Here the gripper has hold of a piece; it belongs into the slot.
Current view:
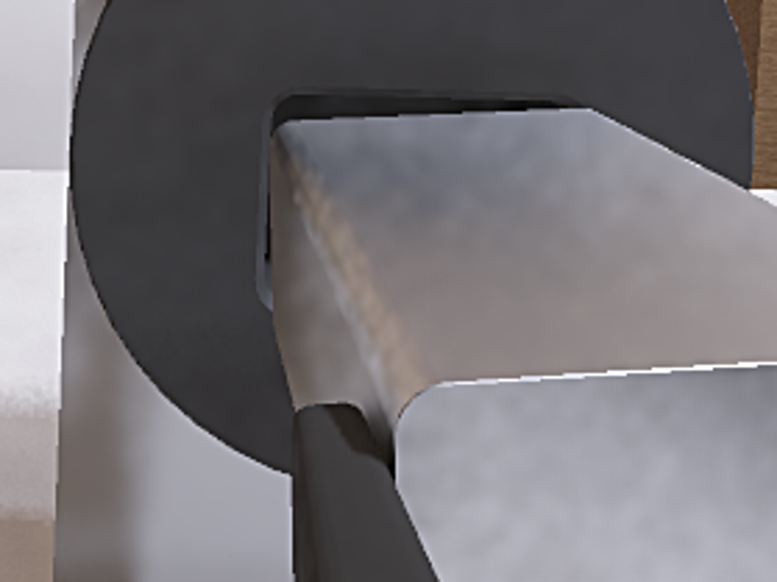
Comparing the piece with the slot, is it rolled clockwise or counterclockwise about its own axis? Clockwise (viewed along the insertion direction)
Counterclockwise
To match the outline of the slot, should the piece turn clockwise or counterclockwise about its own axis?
Clockwise
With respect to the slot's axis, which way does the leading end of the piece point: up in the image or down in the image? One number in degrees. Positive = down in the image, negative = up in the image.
0
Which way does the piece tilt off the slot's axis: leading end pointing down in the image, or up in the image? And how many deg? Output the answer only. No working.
0°
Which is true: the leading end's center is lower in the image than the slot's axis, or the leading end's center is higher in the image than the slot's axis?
Higher
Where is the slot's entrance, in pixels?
[425, 204]
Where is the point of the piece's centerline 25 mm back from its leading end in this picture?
[508, 306]
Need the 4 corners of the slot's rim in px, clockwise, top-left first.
[274, 96], [582, 104], [570, 309], [264, 306]
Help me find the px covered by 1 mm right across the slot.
5.1
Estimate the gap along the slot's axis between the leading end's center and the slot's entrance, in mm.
17.6
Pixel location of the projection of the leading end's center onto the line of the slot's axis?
[460, 247]
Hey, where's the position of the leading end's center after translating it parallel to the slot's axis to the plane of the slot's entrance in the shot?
[407, 185]
